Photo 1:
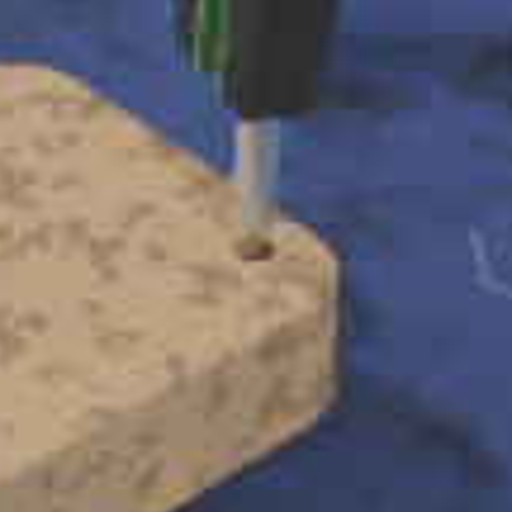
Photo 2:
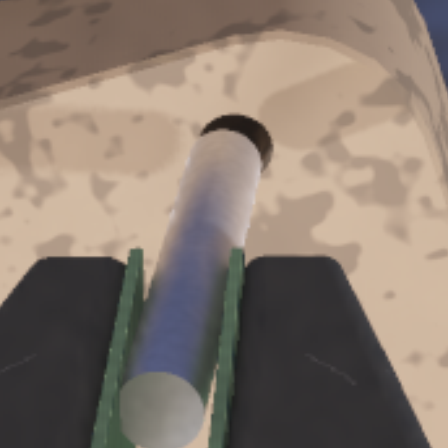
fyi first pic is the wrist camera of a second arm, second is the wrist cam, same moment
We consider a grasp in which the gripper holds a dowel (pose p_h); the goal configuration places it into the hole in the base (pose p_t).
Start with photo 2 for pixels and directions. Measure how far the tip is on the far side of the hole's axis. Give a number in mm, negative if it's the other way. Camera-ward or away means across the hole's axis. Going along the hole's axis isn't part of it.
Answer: -0.3
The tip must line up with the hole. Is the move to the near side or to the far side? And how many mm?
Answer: 0.3 mm to the far side
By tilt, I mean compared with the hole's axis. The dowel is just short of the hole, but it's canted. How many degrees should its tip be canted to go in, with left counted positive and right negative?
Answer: +4°
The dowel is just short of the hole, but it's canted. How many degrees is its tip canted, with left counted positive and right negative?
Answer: -4°
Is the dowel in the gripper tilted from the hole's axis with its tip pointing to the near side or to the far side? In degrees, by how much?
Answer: 5 deg to the far side
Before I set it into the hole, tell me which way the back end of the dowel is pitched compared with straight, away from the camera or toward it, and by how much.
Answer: Toward the camera by 5°
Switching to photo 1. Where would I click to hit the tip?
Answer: (253, 223)
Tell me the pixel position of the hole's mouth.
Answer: (252, 248)
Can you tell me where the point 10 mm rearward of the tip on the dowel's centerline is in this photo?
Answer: (259, 141)
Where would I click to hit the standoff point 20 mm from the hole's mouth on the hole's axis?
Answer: (252, 89)
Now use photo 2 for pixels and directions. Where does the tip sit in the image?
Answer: (224, 164)
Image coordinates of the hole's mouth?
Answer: (235, 148)
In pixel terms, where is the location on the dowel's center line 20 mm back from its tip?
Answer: (188, 303)
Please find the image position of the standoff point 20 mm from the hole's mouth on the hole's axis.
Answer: (219, 310)
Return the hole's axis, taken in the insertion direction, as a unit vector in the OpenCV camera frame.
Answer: [0.01, -0.44, 0.90]
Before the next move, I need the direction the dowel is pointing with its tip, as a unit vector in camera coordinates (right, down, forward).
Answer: [0.06, -0.36, 0.93]
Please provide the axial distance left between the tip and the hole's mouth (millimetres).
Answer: 2.9
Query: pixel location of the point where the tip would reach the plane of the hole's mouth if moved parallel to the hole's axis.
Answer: (226, 143)
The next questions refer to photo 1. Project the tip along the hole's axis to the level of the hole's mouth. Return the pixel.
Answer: (253, 245)
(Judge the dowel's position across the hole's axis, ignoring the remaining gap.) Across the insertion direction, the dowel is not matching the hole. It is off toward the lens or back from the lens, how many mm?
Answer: Back from the lens, 0.6 mm.
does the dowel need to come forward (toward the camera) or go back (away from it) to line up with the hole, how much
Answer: forward, 0.6 mm
